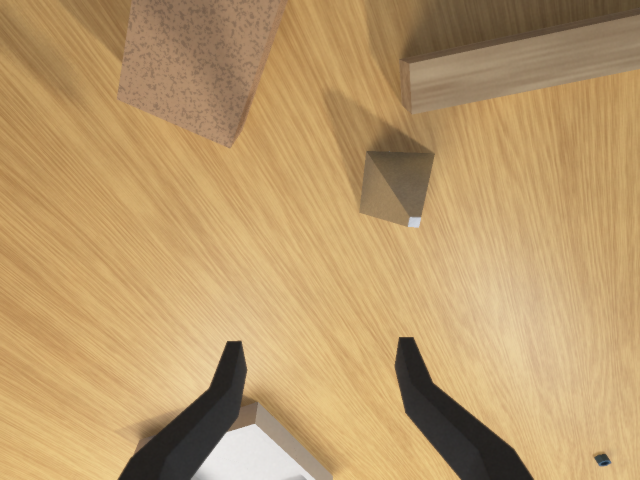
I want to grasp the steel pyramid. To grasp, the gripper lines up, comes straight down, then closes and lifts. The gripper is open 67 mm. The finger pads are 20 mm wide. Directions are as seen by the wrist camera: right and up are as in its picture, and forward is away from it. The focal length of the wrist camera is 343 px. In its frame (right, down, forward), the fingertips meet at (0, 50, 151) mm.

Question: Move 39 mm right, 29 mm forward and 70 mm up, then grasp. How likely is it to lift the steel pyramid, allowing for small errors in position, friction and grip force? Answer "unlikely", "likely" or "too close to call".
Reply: too close to call
